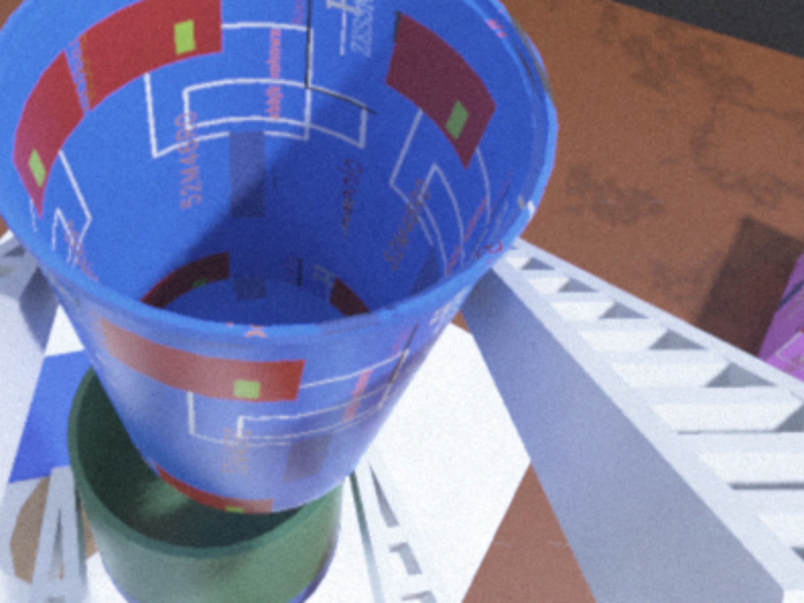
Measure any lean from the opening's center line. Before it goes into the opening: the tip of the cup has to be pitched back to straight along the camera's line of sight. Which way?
Toward the lens
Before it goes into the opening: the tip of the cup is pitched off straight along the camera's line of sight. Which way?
Away from the lens
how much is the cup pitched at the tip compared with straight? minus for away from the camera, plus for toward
-5°
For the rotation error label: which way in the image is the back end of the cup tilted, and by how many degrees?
Right, 2°
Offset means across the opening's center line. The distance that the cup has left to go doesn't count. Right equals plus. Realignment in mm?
-10.1 mm
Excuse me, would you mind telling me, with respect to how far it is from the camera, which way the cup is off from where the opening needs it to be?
Too near the camera
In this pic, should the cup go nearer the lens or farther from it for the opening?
Farther
